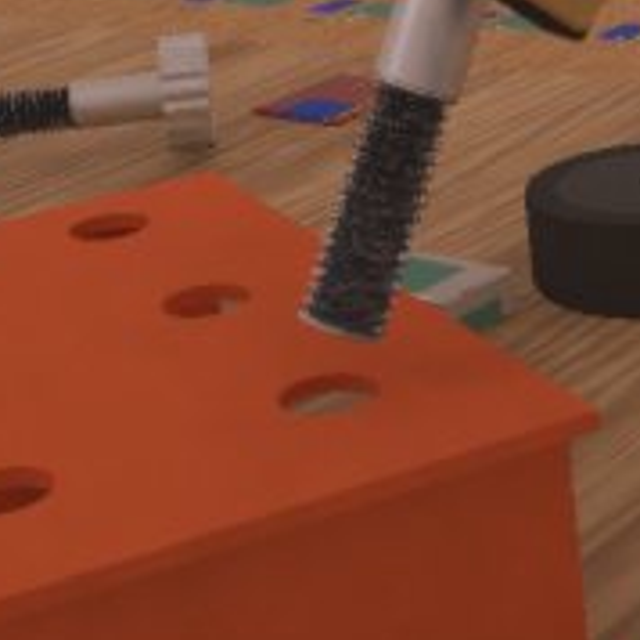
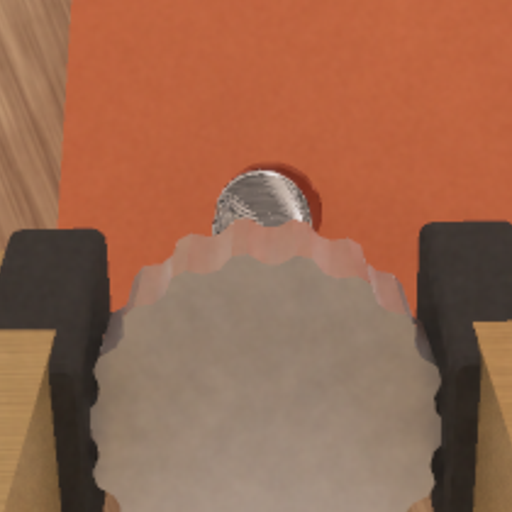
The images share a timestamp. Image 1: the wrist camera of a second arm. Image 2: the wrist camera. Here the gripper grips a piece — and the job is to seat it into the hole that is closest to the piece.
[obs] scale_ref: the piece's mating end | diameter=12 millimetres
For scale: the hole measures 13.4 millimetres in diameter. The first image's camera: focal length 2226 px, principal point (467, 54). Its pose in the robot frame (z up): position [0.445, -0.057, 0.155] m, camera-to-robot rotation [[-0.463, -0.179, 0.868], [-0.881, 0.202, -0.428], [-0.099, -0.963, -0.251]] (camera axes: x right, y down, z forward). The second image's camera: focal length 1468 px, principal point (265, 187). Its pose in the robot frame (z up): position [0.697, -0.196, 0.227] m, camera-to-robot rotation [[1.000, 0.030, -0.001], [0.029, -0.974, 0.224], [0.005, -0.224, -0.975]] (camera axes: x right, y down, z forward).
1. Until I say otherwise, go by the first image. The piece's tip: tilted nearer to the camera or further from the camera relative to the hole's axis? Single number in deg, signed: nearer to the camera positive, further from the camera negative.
11.4

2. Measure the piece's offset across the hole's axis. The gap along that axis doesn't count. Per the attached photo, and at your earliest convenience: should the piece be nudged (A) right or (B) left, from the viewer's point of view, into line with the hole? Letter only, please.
B

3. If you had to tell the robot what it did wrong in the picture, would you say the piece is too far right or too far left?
I'd say it's too far right.

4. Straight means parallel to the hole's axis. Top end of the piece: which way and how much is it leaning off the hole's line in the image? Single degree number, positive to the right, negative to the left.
24.2°
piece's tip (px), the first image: (340, 330)
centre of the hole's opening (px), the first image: (328, 393)
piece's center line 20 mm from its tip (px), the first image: (386, 181)
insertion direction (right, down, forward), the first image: [0.10, 0.96, 0.25]
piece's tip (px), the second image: (262, 215)
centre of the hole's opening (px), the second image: (270, 211)
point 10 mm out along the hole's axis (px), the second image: (271, 194)
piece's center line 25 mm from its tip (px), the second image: (263, 275)
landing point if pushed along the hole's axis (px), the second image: (261, 229)
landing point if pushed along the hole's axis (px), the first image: (348, 391)

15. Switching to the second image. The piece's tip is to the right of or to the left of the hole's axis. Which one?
left

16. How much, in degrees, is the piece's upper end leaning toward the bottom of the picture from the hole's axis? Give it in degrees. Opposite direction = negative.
26.6

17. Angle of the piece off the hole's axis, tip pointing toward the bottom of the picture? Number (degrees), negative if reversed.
-26.6
